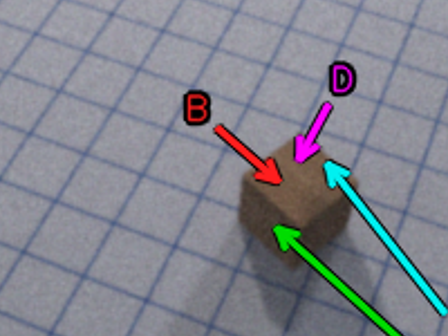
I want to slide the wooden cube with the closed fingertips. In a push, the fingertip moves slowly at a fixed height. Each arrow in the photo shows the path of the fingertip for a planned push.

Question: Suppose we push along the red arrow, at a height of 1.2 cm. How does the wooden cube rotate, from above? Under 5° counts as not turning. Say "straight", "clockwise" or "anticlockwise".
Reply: straight
